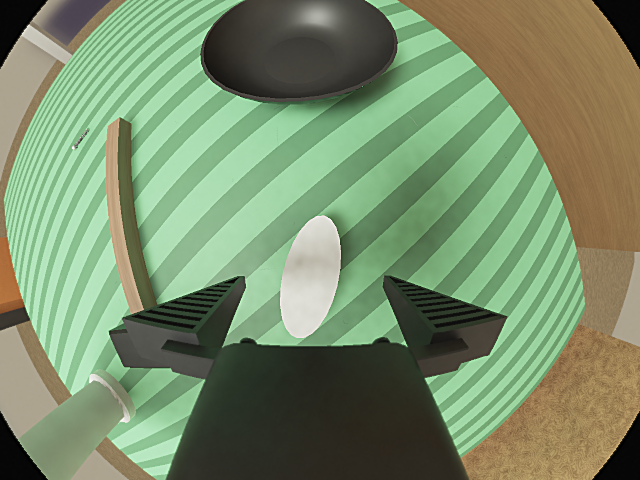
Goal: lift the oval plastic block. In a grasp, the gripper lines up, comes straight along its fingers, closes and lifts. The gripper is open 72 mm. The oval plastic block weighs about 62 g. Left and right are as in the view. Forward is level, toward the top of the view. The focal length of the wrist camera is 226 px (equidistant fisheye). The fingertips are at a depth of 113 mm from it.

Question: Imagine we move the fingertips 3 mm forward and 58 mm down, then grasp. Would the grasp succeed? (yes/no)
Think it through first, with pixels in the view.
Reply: Open fingertips: (268, 262) and (361, 261)
Their height above the table: 10 mm
Way in: clear.
The fingers overlap it by 15 mm from their tips.
Width at the pads: 40 mm
Once gripped, the pads press on it about 5° from head-on.
Weight: about 62 g
Center of mass: (310, 277)
The pads can hold that.
Answer: yes
